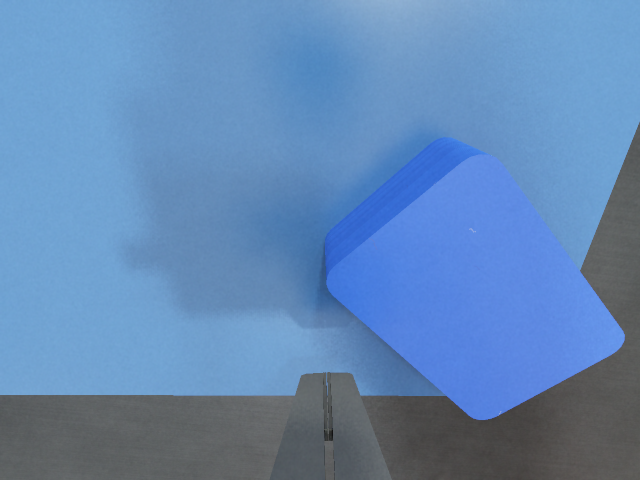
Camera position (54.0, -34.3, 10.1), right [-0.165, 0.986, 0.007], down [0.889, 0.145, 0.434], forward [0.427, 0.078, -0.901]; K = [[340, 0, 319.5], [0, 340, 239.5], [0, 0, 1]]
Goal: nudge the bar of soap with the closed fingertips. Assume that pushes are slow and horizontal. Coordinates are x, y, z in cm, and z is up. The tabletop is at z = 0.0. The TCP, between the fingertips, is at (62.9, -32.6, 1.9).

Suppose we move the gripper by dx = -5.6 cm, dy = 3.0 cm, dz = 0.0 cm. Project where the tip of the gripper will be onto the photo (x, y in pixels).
(474, 240)

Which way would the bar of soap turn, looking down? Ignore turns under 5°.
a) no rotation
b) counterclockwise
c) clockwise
c

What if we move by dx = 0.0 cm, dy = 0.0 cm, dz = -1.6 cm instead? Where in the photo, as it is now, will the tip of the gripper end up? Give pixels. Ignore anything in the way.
(325, 342)

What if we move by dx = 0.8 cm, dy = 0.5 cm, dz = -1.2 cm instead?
(335, 367)
